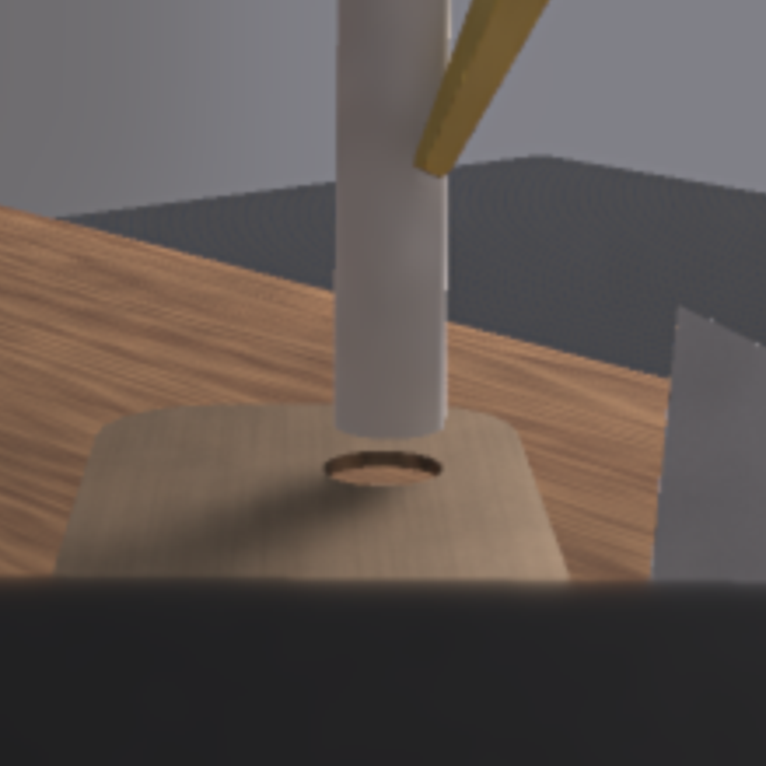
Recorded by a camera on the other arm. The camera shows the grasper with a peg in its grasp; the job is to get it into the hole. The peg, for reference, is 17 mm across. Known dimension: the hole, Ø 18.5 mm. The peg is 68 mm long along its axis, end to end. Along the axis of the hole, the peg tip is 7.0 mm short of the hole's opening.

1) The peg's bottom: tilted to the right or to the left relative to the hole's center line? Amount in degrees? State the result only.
0°

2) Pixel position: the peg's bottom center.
[389, 423]

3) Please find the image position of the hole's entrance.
[383, 467]

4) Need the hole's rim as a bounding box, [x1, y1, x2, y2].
[323, 450, 443, 485]

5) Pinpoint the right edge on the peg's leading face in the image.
[444, 424]

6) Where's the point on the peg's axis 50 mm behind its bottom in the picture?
[392, 98]

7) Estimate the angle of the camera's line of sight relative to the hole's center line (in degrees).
73°

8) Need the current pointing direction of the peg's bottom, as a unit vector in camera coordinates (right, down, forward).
[-0.01, 0.99, 0.12]

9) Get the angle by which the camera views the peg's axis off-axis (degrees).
74°

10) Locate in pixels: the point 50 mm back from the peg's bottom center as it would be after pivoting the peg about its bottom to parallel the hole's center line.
[392, 98]

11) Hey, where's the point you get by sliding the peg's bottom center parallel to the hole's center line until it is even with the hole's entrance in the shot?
[388, 468]
